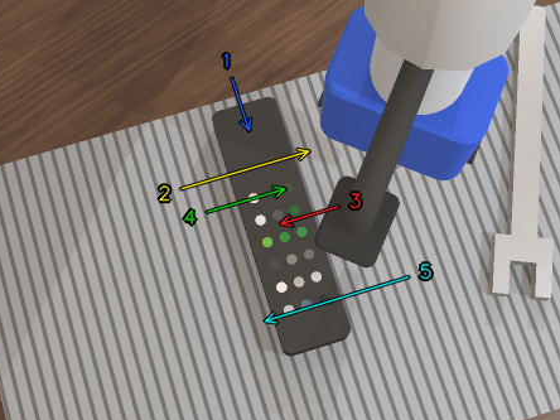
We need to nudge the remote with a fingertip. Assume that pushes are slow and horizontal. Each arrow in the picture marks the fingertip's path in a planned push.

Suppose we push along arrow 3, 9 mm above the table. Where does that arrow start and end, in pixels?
From (338, 206) to (281, 223)

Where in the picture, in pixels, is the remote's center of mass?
(279, 224)

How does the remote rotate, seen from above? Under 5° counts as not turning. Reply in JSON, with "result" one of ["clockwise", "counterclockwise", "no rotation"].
{"result": "no rotation"}
